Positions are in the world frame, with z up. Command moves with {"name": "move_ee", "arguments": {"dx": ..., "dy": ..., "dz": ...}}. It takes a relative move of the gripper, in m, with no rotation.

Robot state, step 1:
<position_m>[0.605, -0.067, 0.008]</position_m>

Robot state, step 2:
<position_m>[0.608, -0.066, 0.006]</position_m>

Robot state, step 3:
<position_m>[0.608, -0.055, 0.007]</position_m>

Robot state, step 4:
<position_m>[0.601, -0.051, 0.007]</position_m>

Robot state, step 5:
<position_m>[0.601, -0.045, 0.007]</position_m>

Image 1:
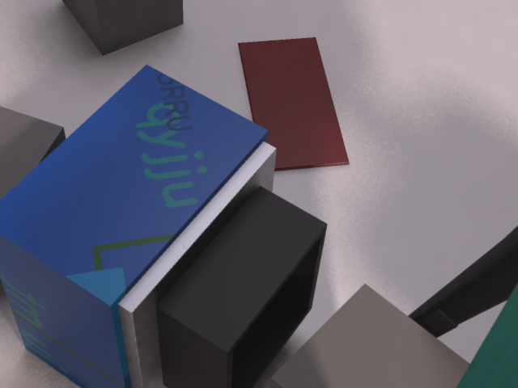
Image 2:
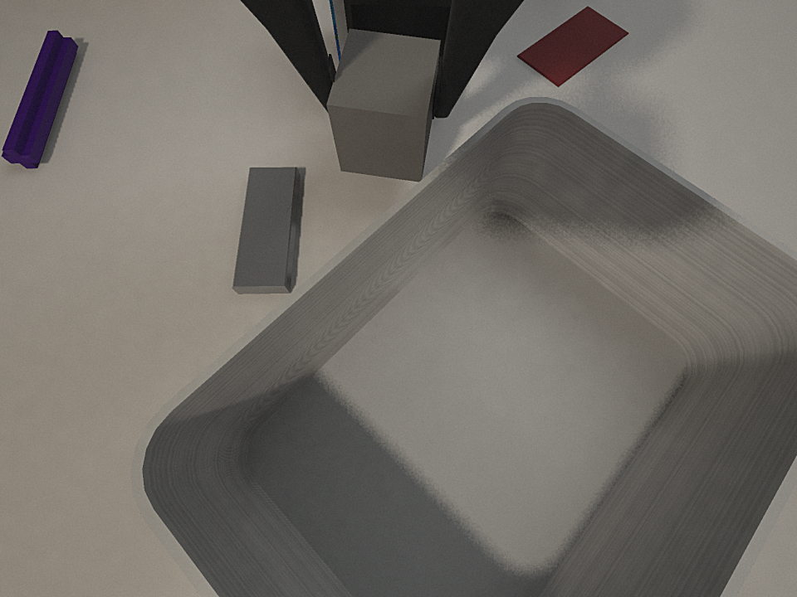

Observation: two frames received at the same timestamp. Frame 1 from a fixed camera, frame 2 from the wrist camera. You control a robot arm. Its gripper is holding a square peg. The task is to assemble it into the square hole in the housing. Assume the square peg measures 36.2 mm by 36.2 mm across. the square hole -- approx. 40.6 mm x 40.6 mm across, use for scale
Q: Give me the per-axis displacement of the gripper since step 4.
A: [0.000, 0.006, 0.000]
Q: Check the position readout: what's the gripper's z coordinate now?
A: 0.007 m
